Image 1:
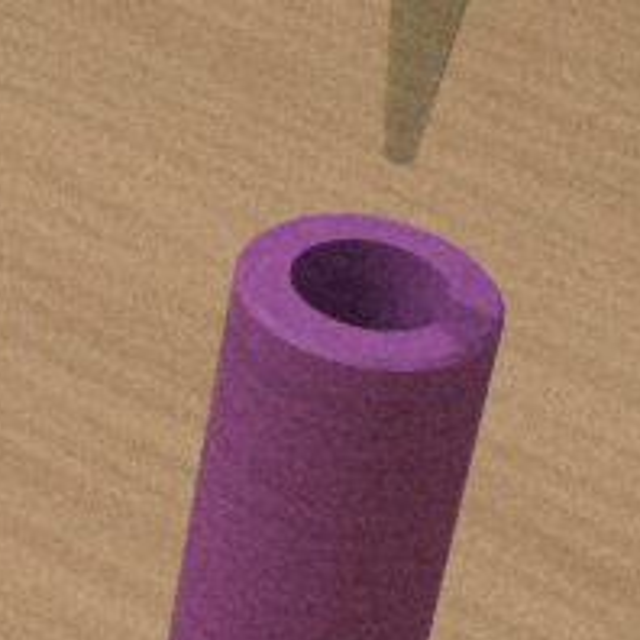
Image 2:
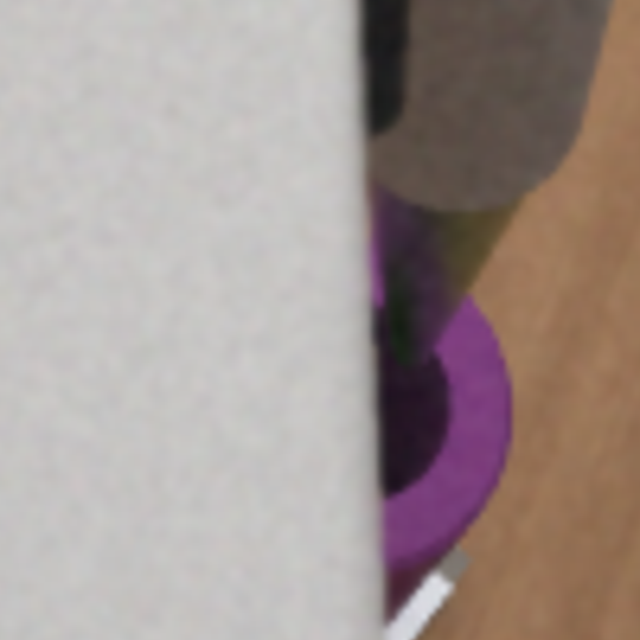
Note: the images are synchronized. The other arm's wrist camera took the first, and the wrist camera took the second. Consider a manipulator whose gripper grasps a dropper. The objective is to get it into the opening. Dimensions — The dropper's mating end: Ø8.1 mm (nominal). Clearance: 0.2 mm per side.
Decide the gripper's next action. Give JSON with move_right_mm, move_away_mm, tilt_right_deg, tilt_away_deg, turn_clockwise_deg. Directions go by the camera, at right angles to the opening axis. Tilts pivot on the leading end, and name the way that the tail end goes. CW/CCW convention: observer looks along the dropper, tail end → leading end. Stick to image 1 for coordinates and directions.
{"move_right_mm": 0.0, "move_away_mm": -0.9, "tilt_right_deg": 1, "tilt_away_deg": 9, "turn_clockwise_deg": 0}
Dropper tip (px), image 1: [399, 154]
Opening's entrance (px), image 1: [371, 284]
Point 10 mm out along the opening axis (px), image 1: [407, 114]
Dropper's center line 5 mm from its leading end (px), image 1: [414, 74]
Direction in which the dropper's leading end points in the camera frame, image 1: [-0.11, 0.63, 0.77]
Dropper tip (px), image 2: [412, 349]
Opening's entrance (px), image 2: [355, 400]
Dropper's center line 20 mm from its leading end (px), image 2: [441, 187]
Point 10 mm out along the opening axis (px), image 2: [404, 329]
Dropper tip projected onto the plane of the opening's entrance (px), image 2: [376, 400]
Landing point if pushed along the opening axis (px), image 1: [373, 275]
